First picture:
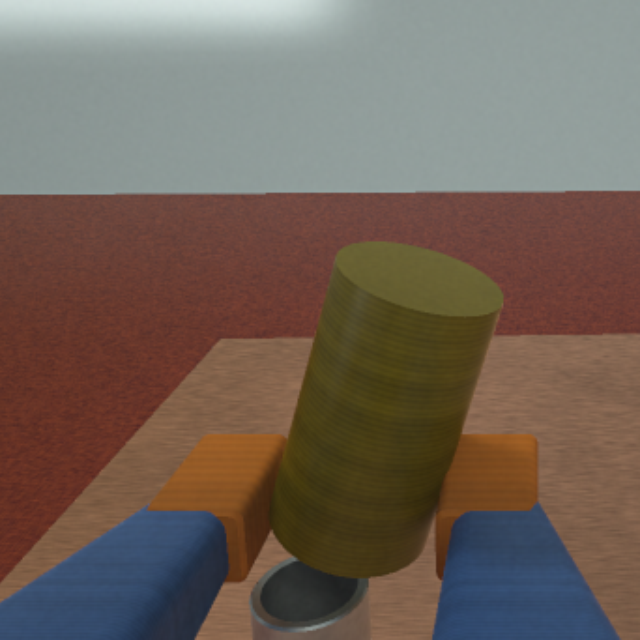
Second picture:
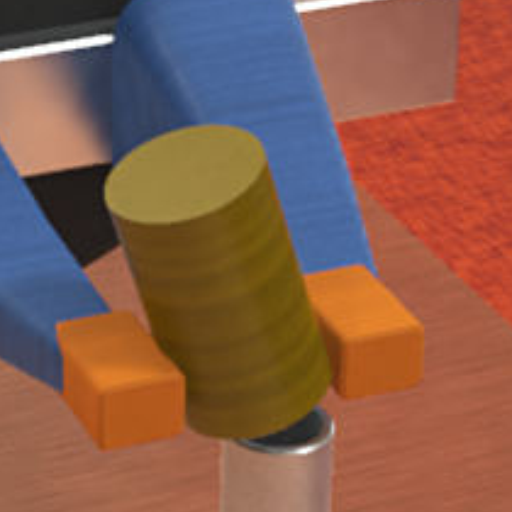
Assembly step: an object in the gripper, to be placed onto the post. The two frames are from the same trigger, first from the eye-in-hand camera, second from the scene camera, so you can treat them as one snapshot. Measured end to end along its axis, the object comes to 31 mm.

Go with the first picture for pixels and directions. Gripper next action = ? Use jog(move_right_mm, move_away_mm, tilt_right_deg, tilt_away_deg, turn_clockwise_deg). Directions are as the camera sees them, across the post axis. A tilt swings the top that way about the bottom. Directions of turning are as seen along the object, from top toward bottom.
jog(-4.8, -1.1, -16, 6, 0)
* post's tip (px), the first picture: (310, 587)
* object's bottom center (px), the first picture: (349, 521)
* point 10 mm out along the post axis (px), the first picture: (304, 507)
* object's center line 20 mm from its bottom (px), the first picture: (395, 366)
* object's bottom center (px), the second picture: (254, 390)
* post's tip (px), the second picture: (278, 422)
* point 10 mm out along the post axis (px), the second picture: (281, 348)
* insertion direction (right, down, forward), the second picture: [0.00, 0.89, 0.46]
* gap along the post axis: 7 mm
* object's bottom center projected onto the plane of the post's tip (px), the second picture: (253, 440)
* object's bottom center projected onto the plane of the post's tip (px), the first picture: (352, 572)
